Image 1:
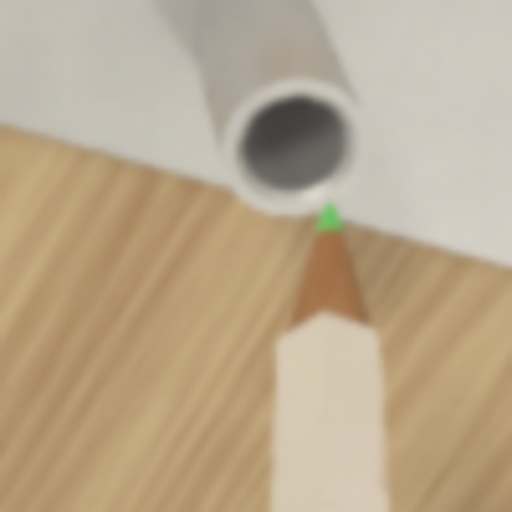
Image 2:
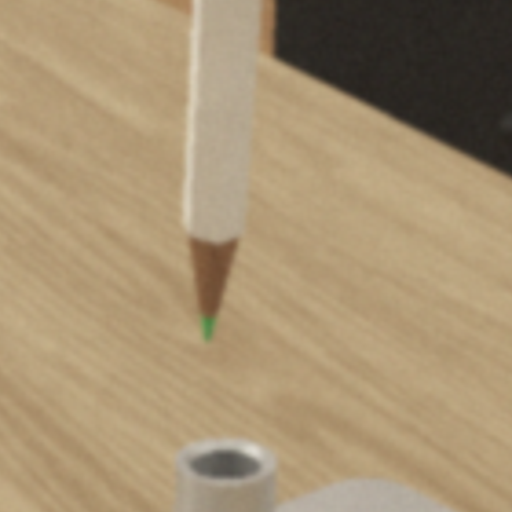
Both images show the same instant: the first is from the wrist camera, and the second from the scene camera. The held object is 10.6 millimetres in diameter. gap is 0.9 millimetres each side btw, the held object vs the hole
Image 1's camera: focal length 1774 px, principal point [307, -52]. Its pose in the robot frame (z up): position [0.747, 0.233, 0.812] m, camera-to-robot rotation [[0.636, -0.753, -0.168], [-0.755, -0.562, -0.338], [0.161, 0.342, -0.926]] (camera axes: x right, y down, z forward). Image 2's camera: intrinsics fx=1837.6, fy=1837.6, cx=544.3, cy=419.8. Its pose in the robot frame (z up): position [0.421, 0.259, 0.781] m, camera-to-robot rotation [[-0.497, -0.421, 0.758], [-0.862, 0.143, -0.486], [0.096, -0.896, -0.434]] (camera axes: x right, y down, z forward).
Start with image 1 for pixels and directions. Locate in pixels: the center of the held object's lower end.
[330, 206]

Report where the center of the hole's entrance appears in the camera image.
[296, 148]

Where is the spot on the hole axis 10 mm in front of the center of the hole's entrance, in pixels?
[310, 188]

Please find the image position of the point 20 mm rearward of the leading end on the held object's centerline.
[330, 331]

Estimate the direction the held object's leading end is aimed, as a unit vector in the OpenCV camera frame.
[0.01, -0.47, 0.88]

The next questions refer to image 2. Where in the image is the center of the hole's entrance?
[226, 460]

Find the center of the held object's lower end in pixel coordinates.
[207, 340]

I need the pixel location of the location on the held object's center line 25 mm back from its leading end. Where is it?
[214, 218]

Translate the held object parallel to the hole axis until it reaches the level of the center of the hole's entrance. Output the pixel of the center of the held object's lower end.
[205, 454]

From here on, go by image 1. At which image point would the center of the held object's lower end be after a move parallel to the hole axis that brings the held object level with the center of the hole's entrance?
[297, 115]

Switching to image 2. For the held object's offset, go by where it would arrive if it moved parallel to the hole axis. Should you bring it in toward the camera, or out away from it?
In toward the camera

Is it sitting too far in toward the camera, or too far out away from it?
Too far out away from it

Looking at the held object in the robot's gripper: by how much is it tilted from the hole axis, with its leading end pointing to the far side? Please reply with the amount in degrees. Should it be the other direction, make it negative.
+12

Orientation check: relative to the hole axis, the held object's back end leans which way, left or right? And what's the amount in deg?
2 degrees right

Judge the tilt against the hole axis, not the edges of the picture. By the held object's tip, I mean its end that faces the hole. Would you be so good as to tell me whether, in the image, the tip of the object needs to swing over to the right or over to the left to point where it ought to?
It needs to swing 2° over to the right.
